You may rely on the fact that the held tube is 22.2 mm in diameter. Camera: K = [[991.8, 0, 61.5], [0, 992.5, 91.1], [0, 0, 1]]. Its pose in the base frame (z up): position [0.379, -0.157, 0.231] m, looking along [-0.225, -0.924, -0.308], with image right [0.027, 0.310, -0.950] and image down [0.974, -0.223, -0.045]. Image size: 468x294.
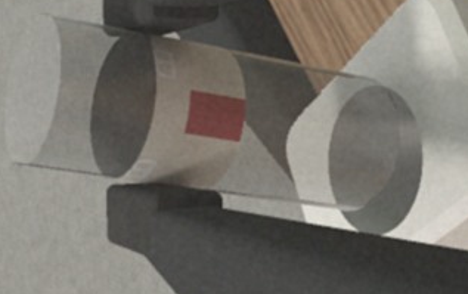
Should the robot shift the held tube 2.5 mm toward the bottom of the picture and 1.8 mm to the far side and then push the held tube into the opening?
Not yet. Tilt the held tube's tail end 5° toward the bottom of the picture and 2° to the far side, pivoting on its tip. Then make that move, and guide it straight in.
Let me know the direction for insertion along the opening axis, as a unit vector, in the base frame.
[0.01, -0.03, -1.00]
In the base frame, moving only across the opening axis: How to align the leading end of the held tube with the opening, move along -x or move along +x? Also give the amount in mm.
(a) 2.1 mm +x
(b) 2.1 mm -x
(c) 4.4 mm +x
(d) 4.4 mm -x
a
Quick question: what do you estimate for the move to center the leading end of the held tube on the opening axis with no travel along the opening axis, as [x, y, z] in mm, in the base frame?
[2.1, -2.3, 0.1]
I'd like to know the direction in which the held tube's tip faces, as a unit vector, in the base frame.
[0.09, -0.08, -0.99]
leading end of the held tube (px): (358, 144)
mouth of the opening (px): (372, 160)
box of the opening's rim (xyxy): [328, 85, 422, 235]
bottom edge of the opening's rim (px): (369, 235)
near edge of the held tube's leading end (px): (399, 145)
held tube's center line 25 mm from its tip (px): (227, 122)
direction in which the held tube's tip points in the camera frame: [0.92, 0.15, 0.36]
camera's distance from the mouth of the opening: 17.5 cm
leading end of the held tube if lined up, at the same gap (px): (351, 159)
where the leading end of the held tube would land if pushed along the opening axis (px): (379, 145)
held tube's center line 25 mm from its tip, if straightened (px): (223, 137)
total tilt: 6°
